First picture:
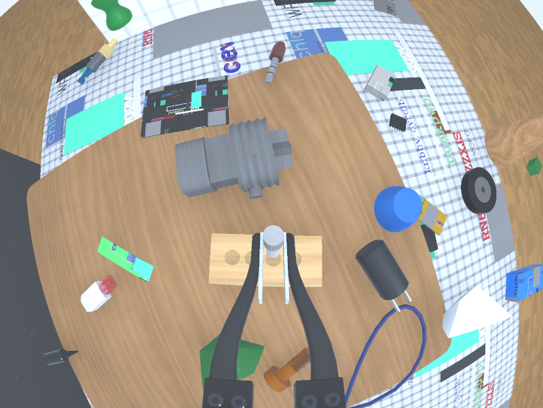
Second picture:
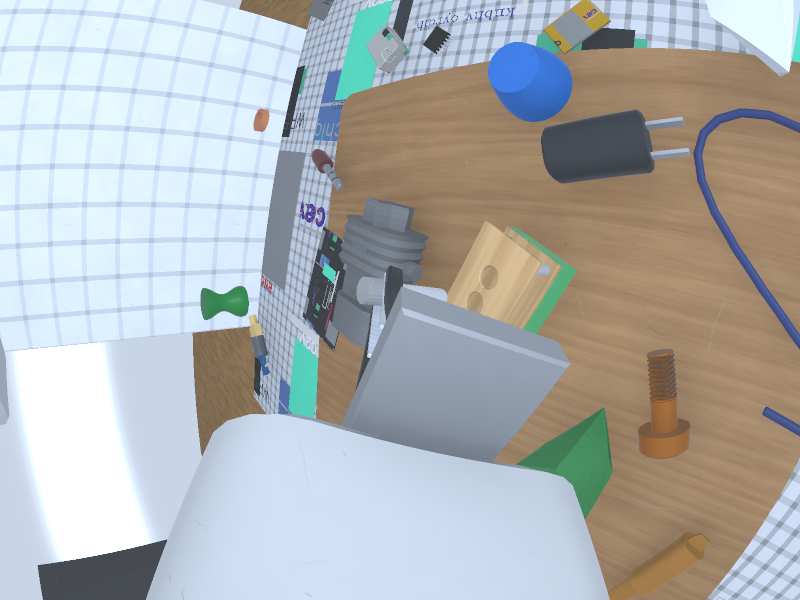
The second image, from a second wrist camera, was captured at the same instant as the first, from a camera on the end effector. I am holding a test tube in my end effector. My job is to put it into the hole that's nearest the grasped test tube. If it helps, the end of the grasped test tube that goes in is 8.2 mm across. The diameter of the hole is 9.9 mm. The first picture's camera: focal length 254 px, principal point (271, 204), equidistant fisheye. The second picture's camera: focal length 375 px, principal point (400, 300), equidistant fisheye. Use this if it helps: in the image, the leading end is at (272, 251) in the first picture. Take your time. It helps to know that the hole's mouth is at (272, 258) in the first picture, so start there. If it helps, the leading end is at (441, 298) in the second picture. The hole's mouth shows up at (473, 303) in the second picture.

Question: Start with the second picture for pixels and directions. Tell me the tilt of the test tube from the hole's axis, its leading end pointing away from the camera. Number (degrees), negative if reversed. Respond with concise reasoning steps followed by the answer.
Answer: If it were straight, the test tube would be seen about 46° from end-on
It's seen about 51° from end-on
Its tail end leans 51 - 46 = 5° away from the camera, so its leading end points toward the camera
Answer: -5

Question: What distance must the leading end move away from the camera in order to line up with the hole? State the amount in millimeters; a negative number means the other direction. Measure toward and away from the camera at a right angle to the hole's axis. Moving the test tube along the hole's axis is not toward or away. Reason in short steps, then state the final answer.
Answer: Leading end at (441, 298), hole at (473, 303)
Gap along the axis ≈ 17.7 mm
Pushed straight in, it lands at (469, 299)
Its miss has a component of 4.1 px away from the camera
Scale that way ≈ 1.65 px/mm
Offset = 4.1 / 1.65 = 2.5 mm
Answer: -2.5

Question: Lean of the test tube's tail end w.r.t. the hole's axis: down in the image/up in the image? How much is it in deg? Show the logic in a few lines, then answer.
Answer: Leading end at (441, 298)
30 mm back along its center line: (379, 292)
If it were straight, that would be at (382, 296)
The difference has a component of 4.4 px up in the image
At about 2.68 px/mm, that's 4.4 / 2.68 = 1.6 mm
Its tail end leans asin(1.6 / 30) = 3° that way, so its leading end points down in the image
Answer: up, 3°

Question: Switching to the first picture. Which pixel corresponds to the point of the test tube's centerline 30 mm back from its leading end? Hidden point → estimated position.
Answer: (273, 239)

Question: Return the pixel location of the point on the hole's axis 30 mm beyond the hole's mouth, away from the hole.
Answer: (273, 254)

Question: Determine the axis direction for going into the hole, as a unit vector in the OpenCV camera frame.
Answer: [0.00, 0.29, 0.96]

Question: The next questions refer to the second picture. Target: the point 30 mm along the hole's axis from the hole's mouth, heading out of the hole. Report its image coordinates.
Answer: (423, 301)

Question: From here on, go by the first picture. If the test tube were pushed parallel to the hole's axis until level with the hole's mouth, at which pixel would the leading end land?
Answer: (272, 254)

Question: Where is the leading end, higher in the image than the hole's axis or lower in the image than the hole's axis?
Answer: higher
